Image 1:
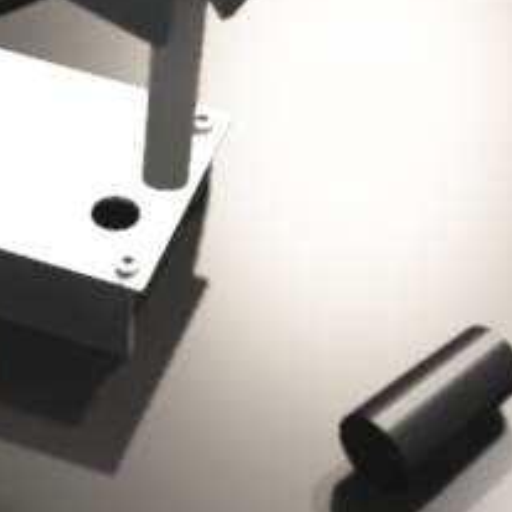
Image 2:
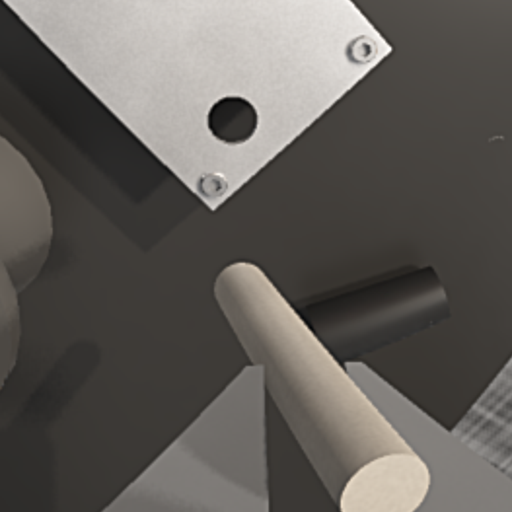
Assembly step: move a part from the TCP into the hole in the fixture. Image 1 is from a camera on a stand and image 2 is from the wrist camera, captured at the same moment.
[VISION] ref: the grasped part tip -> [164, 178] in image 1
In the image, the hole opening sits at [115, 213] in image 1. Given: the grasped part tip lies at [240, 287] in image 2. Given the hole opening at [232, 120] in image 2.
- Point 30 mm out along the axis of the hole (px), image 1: [117, 123]
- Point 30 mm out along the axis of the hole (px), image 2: [243, 161]
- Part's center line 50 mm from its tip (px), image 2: [315, 395]
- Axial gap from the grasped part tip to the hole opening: 37.1 mm
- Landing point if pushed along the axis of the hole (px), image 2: [228, 217]
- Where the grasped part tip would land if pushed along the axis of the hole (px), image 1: [160, 290]
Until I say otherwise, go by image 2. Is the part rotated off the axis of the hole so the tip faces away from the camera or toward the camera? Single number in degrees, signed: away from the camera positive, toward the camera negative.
8
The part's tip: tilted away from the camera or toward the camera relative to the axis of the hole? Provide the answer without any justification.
Away
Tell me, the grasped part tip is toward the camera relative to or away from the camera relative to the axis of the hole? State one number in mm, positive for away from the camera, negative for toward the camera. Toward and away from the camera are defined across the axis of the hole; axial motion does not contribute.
25.8
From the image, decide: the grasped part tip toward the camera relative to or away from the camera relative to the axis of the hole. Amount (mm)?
Away, 25.8 mm
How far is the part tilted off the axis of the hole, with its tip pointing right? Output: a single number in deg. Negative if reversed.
-10
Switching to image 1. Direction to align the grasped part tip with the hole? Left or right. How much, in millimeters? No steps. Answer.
Left, 11.1 mm
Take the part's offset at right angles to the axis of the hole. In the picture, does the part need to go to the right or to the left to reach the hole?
It needs to go to the left.
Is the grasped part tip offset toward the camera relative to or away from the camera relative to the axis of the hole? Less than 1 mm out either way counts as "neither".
Toward
